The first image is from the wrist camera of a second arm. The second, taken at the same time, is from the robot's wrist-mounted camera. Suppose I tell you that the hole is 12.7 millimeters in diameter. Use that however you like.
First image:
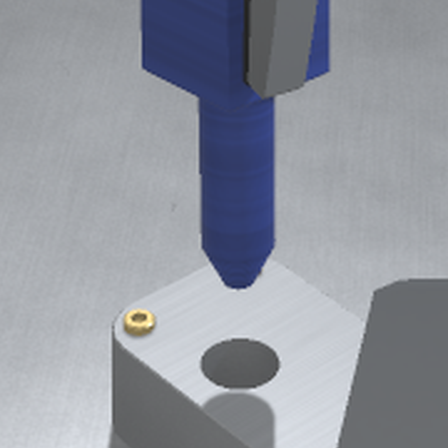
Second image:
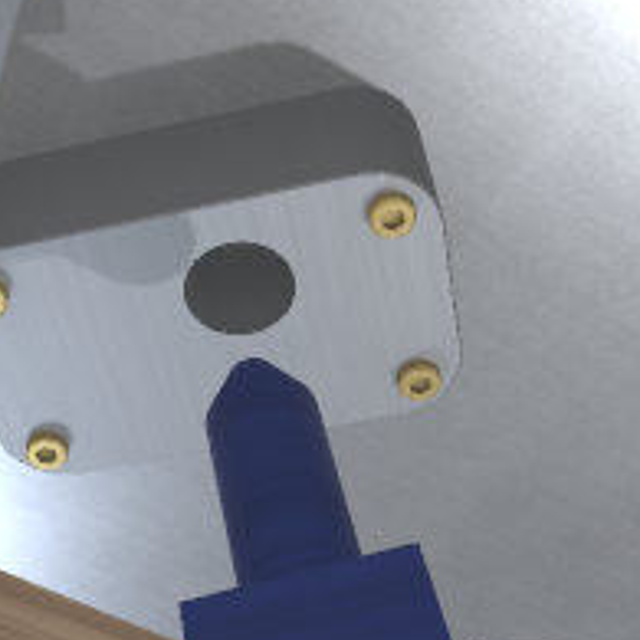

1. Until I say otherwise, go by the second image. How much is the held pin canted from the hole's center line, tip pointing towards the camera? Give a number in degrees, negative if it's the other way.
+1

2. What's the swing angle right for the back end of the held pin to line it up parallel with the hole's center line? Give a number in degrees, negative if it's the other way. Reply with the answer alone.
-6

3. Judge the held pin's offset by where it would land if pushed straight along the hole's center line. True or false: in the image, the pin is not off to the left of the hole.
True

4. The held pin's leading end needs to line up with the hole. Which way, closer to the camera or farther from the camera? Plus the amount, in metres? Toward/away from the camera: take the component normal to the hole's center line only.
farther, 0.0004 m

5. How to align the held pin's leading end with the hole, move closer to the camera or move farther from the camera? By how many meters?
farther, 0.0004 m
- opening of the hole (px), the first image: (240, 363)
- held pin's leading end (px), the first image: (238, 281)
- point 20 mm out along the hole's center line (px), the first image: (243, 263)
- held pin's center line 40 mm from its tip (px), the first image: (236, 50)
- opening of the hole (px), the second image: (239, 289)
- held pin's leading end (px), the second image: (251, 376)
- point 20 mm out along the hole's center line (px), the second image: (247, 402)
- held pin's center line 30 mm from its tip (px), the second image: (304, 588)
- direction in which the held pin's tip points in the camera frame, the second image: [-0.13, -0.66, 0.74]
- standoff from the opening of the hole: 0.0163 m
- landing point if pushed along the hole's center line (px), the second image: (245, 286)
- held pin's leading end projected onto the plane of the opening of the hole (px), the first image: (235, 362)

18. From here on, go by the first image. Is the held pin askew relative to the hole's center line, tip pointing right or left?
right

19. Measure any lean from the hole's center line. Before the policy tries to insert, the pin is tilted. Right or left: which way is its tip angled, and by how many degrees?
Right, 2 degrees
